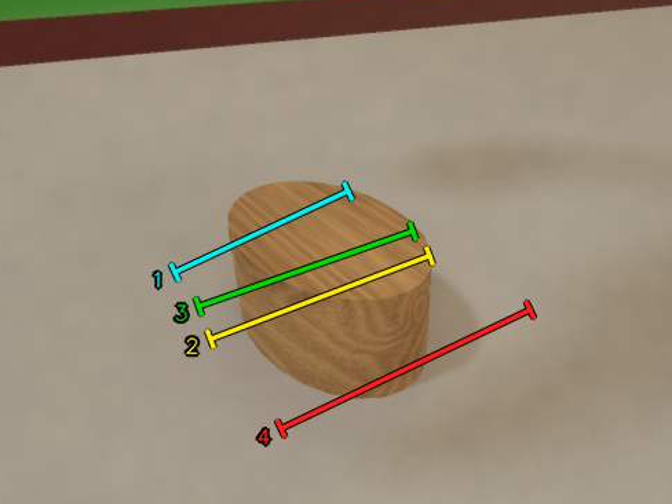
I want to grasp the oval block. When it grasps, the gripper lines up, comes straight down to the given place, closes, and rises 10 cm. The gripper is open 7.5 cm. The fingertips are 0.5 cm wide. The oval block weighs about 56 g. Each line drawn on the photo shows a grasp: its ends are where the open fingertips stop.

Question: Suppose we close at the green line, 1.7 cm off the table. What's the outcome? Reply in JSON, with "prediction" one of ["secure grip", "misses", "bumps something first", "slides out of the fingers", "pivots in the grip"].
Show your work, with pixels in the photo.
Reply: Open fingertips: [198, 306] and [412, 231]
Way in: clear.
The fingers overlap it by 1.6 cm from their tips.
Width at the pads: 4.7 cm
Once gripped, the pads press on it about 5° from head-on.
Weight: about 56 g
Center of mass: [326, 278], 0.8 cm horizontally from the middle of where it's gripped
The pads can hold that.
Answer: {"prediction": "secure grip"}
